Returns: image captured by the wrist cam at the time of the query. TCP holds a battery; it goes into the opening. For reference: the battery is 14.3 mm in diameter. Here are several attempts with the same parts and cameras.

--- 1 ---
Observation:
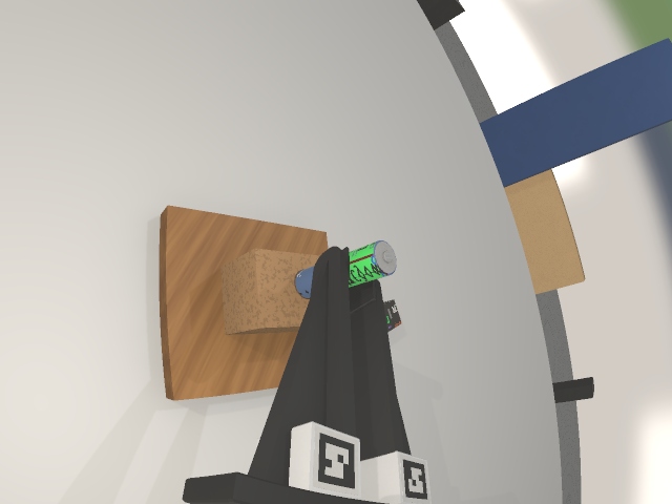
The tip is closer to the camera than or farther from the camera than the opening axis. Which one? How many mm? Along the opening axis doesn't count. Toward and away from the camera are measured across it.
0.0 mm
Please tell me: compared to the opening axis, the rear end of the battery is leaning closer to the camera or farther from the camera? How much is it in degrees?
0 degrees
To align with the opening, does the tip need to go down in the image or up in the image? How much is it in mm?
0.0 mm
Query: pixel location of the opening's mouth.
[306, 284]
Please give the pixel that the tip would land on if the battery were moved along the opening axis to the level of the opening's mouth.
[306, 284]

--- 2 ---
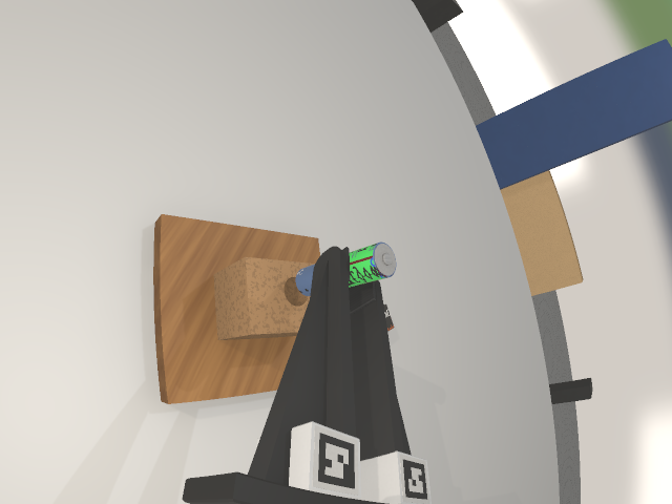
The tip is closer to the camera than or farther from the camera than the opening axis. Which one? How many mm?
farther, 2.4 mm
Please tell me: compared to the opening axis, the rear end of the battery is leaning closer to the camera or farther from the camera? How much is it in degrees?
closer, 2 degrees
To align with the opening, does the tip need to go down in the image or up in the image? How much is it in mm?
down, 2.7 mm
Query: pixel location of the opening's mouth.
[296, 291]
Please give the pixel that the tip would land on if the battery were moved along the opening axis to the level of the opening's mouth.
[298, 285]

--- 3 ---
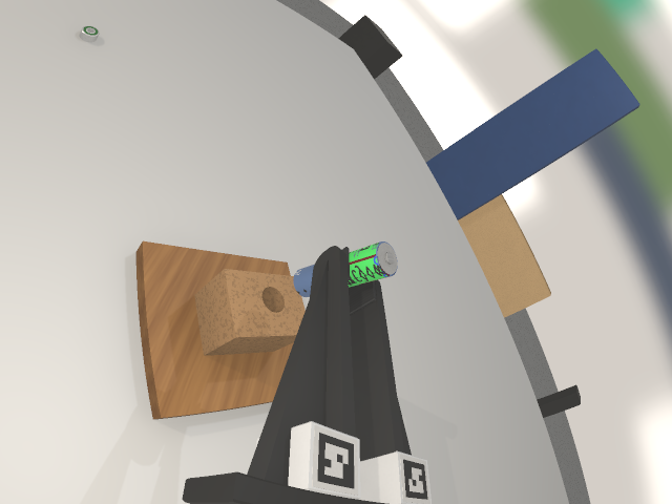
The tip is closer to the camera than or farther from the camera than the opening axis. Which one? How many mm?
closer, 1.5 mm
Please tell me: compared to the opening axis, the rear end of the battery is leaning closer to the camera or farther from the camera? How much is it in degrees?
closer, 8 degrees
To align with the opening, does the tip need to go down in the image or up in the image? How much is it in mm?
up, 1.2 mm
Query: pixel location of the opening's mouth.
[273, 299]
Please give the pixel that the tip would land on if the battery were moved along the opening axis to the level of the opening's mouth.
[272, 302]

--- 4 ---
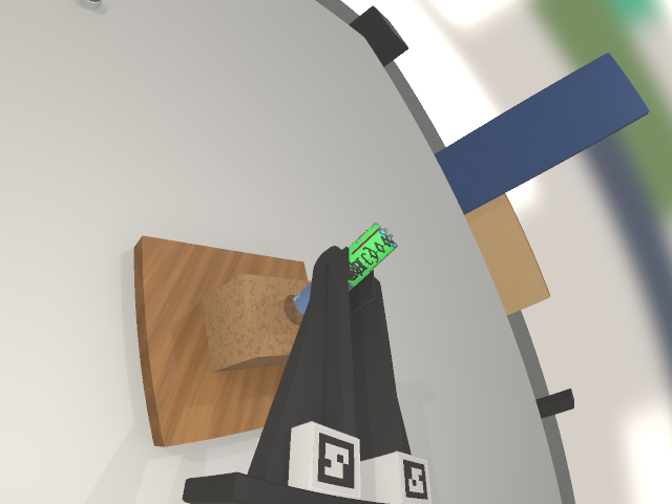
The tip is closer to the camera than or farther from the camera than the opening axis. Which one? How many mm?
closer, 1.3 mm
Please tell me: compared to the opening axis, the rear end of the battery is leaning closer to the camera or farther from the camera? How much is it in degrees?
farther, 22 degrees
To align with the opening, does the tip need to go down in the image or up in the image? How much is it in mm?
up, 1.5 mm
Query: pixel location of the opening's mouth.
[296, 309]
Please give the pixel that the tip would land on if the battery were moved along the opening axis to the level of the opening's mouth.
[295, 313]

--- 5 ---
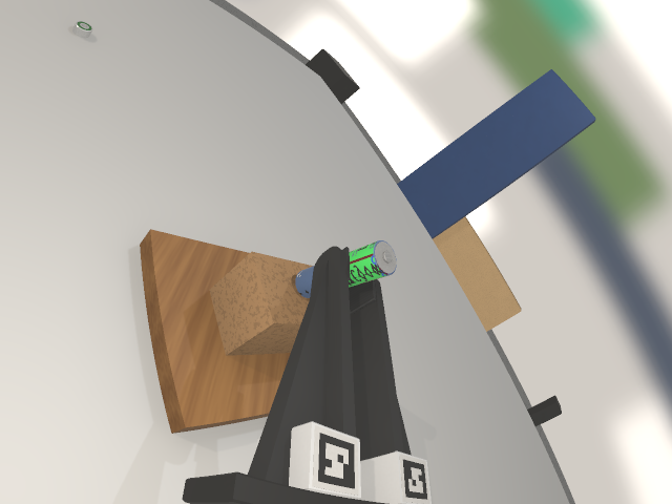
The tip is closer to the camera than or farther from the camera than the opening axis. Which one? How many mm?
0.0 mm
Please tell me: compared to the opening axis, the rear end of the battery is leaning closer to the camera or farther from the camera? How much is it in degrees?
closer, 19 degrees
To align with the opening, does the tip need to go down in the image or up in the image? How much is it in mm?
down, 0.1 mm
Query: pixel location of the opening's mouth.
[302, 287]
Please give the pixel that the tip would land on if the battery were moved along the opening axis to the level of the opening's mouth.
[302, 287]

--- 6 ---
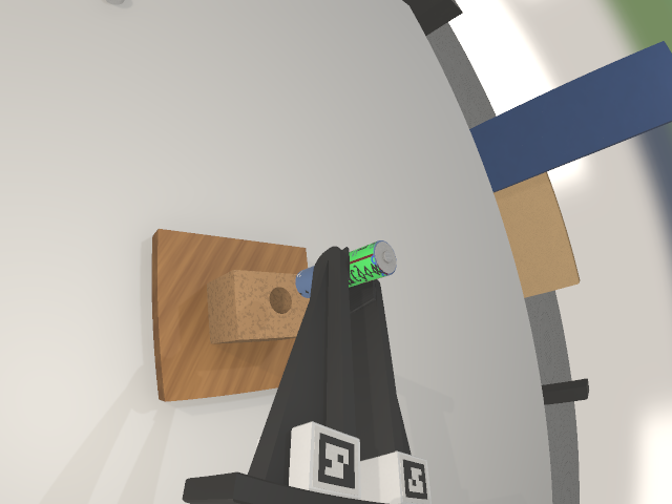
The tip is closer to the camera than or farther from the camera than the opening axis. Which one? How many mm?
closer, 1.5 mm
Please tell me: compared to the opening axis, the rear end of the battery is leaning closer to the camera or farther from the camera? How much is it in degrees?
0 degrees
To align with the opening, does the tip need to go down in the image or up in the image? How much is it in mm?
down, 3.9 mm
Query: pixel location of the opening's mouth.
[280, 300]
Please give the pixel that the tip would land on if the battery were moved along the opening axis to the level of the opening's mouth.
[276, 294]
